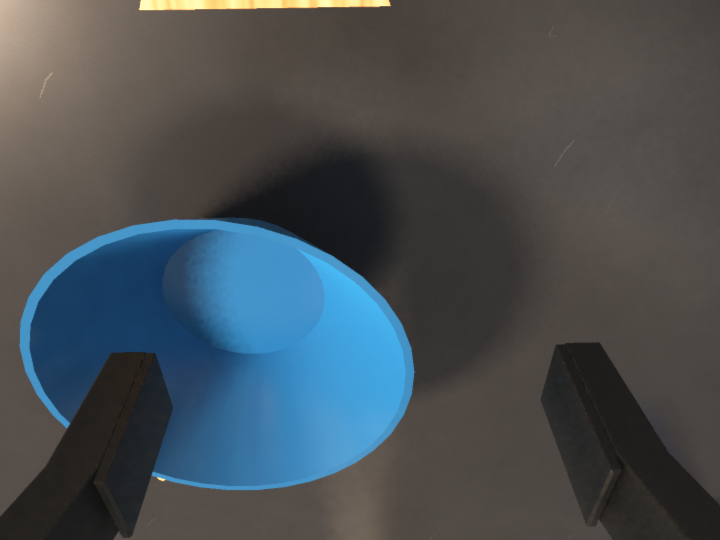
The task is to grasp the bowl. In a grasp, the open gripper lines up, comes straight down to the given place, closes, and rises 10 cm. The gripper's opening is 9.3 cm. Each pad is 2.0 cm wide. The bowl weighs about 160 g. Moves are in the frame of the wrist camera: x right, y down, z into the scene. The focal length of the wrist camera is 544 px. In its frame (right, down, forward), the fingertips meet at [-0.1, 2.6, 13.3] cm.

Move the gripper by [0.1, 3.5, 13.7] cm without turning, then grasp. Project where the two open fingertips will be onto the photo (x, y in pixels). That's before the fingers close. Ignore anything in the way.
[266, 395] and [454, 391]

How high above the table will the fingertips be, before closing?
3.2 cm

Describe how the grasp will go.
It swings in the fingers, since they grip too far from its center of mass.
